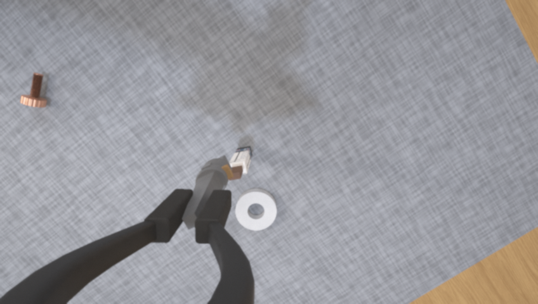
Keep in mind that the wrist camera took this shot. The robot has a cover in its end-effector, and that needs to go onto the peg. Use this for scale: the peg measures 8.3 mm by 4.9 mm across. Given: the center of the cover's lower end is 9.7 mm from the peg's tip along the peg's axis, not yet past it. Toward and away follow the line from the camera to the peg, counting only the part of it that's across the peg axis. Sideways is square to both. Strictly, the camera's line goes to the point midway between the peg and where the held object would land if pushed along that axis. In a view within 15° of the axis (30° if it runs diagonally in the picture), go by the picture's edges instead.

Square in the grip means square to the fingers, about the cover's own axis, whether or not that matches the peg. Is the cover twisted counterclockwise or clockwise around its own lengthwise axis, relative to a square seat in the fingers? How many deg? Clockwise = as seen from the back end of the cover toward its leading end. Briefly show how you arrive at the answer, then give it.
Across its leading end, its midline runs from (215, 159) to (222, 173)
Square in the fingers, that would run from (218, 158) to (219, 174)
So it's rolled about 27° counterclockwise
Answer: 27° counterclockwise
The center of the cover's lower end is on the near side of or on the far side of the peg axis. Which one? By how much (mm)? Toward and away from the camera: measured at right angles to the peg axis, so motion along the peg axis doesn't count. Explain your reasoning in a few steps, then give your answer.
Leading end at (219, 166), peg at (234, 176)
Gap along the axis ≈ 9.7 mm
Pushed straight on, it lands at (221, 163)
Its miss has a component of 5.5 px to the near side
Scale that way ≈ 1.37 px/mm
Offset = 5.5 / 1.37 = 4.0 mm
Answer: 4.0 mm to the near side
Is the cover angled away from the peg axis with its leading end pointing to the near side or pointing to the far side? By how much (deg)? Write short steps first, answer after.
If it were straight, the cover would be seen about 17° from end-on
It's seen about 18° from end-on
Its back end leans 18 - 17 = 1° to the far side, so its leading end points to the near side
Answer: 1° to the near side
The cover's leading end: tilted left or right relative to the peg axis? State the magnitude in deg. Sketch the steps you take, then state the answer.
Leading end at (219, 166)
50 mm back along its center line: (204, 195)
If it were straight, that would be at (201, 191)
The difference has a component of 4.7 px right
At about 2.06 px/mm, that's 4.7 / 2.06 = 2.3 mm
Its back end leans asin(2.3 / 50) = 3° that way, so its leading end points left
Answer: 3° left
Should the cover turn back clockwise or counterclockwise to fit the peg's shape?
clockwise
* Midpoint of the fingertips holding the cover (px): (203, 198)
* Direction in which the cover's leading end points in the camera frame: [-0.03, -0.23, 0.97]
